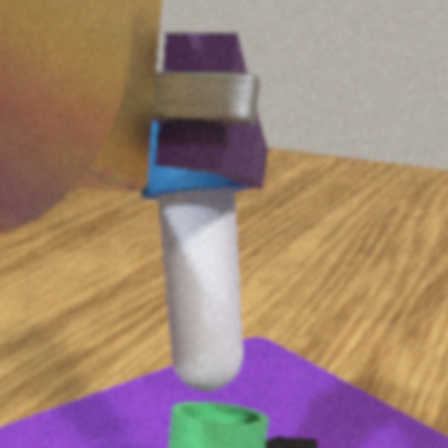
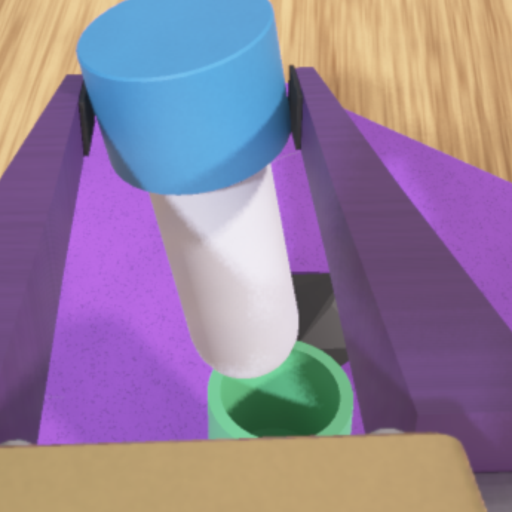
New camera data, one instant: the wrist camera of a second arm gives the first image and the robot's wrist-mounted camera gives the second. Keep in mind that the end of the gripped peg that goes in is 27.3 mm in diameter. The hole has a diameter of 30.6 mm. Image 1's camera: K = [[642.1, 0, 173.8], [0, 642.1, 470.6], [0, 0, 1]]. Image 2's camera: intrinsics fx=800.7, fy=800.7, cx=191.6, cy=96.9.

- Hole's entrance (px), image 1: (220, 413)
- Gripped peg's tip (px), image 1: (209, 389)
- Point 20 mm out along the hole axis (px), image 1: (227, 360)
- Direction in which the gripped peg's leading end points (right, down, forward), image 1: [0.08, 0.94, 0.32]
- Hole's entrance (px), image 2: (279, 391)
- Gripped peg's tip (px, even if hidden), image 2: (251, 356)
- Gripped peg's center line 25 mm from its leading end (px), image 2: (235, 287)
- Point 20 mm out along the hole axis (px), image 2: (281, 333)
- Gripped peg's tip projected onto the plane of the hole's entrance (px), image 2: (251, 376)
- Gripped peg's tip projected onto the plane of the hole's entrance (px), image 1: (207, 407)
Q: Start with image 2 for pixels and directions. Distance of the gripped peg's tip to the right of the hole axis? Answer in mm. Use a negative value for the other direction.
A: -7.4
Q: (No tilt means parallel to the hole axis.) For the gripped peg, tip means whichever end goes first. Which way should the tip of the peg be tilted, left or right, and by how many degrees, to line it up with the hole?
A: Left, 9.3 degrees
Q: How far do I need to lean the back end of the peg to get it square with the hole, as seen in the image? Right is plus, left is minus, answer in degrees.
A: 9.3°
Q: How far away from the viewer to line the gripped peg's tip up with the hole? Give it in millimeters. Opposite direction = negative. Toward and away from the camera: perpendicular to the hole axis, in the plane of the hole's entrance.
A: -4.2
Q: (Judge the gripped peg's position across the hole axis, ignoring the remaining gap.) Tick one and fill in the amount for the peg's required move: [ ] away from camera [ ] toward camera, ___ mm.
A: Toward camera, 4.2 mm
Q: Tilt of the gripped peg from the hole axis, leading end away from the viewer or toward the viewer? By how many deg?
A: 5.1° away
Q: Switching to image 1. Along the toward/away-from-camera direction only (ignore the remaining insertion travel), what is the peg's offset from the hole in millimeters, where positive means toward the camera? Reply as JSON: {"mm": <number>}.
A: {"mm": -6.6}
